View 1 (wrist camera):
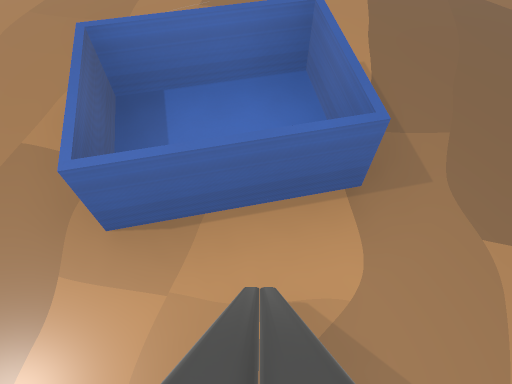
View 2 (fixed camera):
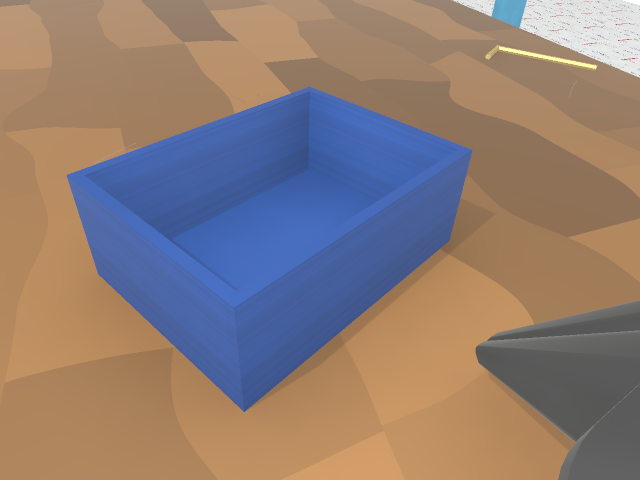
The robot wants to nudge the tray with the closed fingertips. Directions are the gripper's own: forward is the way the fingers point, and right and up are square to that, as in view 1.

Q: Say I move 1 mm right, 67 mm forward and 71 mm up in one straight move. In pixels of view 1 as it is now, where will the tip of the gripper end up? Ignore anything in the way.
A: (264, 67)

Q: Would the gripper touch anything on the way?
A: Yes.

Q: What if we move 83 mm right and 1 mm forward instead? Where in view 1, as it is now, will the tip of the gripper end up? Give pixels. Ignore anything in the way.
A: (501, 293)
